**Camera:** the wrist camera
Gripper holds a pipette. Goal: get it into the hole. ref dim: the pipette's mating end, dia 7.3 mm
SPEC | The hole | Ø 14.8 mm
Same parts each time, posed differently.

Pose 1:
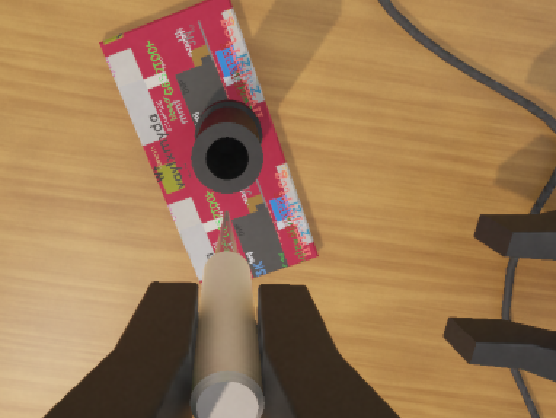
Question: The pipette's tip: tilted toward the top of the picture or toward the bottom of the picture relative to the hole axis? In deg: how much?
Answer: 0.0°
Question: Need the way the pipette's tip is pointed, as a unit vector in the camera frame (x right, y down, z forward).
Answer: [-0.02, -0.29, 0.96]

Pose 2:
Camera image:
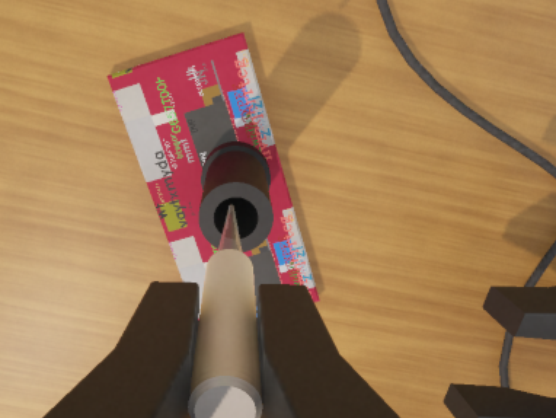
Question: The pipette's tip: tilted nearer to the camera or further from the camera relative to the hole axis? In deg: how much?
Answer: further, 0.2°
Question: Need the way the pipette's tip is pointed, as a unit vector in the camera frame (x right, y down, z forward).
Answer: [0.00, -0.32, 0.95]

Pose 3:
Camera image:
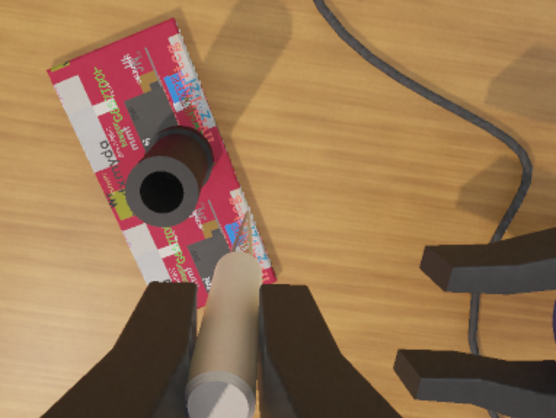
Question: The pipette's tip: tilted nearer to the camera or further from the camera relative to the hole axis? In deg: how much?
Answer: nearer, 0.8°
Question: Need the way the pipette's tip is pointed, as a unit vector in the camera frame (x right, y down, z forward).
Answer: [0.07, -0.29, 0.95]

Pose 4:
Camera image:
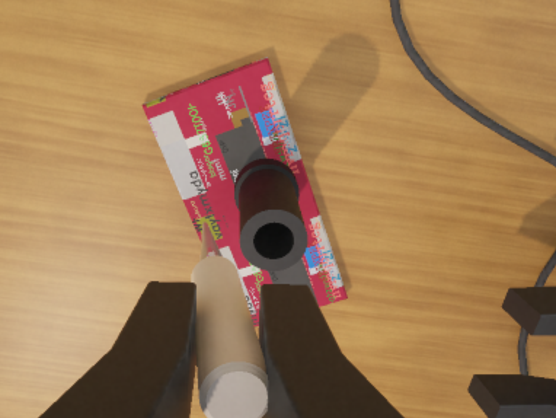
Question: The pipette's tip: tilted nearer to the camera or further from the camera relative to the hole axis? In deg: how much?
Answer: further, 7.9°
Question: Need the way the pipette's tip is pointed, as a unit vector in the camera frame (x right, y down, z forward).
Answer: [-0.10, -0.24, 0.96]

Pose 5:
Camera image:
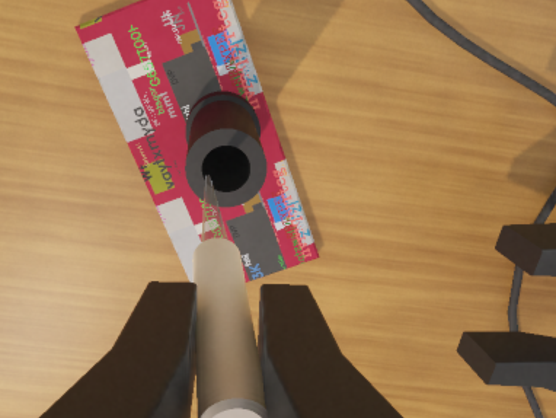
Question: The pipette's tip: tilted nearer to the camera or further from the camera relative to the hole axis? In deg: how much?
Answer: nearer, 5.3°
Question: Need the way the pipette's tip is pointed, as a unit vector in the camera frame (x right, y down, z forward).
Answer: [-0.09, -0.45, 0.89]

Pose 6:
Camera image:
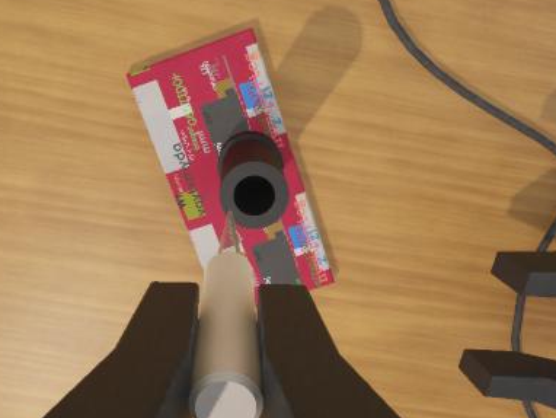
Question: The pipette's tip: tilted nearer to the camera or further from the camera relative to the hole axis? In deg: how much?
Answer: 0.0°
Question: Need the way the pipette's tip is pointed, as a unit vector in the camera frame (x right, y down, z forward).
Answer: [0.00, -0.29, 0.96]

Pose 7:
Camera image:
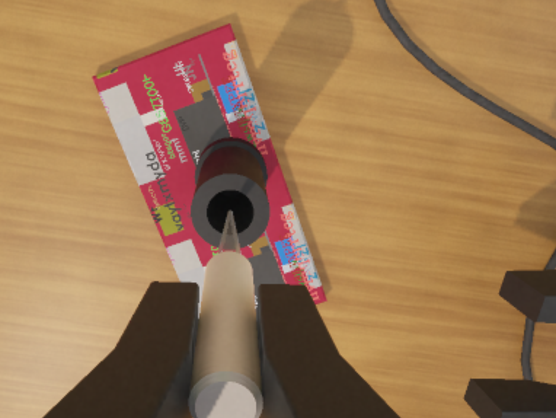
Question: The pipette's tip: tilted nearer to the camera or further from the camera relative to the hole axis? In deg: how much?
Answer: 0.0°
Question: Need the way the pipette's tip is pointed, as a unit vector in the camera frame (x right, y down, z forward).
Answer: [0.00, -0.29, 0.96]
